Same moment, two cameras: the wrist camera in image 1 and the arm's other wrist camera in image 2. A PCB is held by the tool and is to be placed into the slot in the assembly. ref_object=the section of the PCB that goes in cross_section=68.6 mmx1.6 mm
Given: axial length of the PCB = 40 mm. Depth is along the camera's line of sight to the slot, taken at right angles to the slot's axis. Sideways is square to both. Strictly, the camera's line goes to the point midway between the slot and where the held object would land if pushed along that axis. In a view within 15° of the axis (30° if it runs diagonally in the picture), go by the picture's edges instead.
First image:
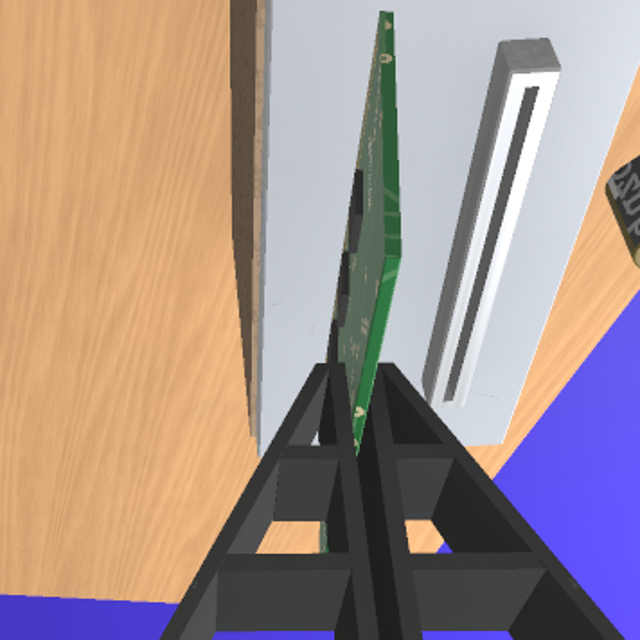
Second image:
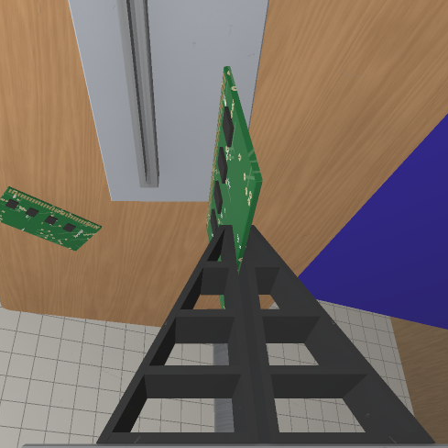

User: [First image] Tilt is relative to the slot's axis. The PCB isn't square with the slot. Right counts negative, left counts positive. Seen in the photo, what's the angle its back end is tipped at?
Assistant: 7.5°
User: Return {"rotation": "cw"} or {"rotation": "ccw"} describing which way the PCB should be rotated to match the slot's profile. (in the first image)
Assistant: {"rotation": "ccw"}
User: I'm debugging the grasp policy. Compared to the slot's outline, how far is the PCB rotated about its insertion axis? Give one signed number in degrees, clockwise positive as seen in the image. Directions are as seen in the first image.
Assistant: 1.7°
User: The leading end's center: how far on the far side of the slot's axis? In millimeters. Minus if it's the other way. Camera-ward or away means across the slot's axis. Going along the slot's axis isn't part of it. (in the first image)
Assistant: -22.8
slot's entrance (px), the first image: (482, 270)
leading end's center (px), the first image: (351, 226)
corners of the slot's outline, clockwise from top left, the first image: (523, 93), (538, 92), (453, 397), (443, 398)
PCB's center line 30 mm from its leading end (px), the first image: (351, 390)
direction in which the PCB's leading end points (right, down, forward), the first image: [0.10, -0.82, 0.57]
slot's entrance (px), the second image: (141, 108)
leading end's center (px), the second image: (215, 160)
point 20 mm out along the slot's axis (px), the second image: (136, 156)
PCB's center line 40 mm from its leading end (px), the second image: (238, 264)
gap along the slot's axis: 5.5 mm
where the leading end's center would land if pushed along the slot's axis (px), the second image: (215, 148)
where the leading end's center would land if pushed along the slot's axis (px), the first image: (346, 200)
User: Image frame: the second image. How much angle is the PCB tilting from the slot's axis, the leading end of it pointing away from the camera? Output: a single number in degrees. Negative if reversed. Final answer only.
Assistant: 0.8
